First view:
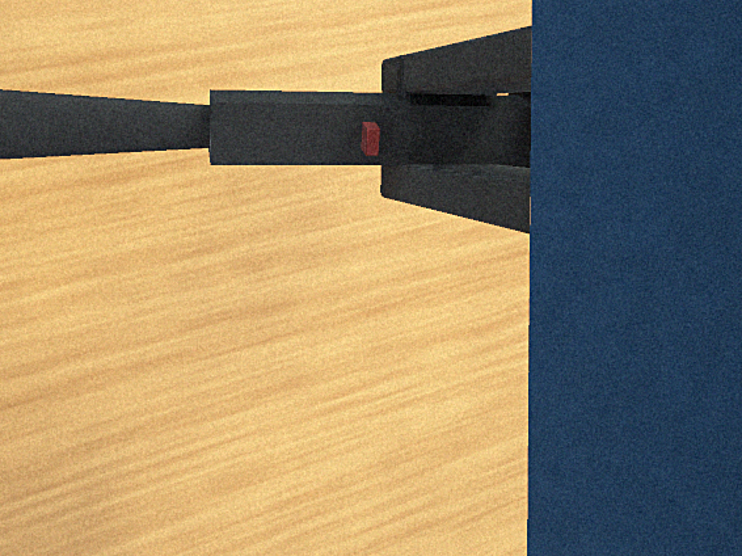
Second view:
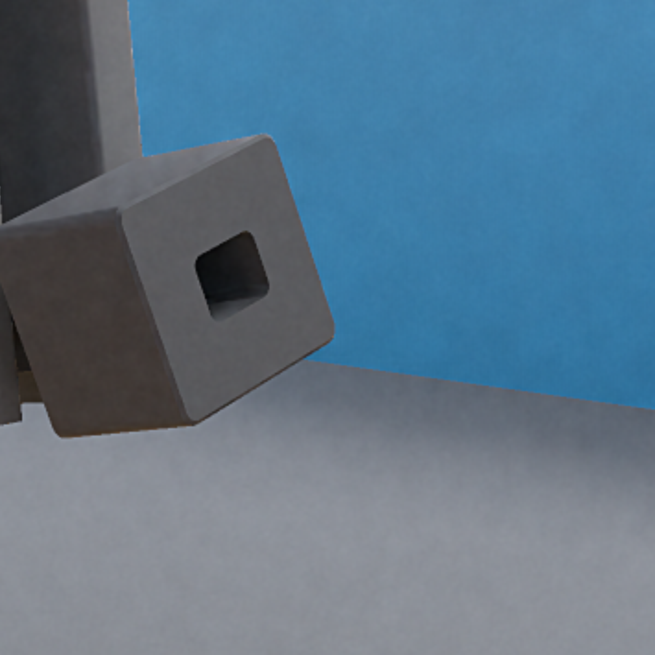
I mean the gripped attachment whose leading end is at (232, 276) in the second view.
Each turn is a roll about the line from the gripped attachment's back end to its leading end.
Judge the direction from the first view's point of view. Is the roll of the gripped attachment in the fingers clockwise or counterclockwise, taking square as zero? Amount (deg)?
Clockwise, 14.9 degrees
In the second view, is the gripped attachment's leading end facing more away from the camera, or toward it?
Toward
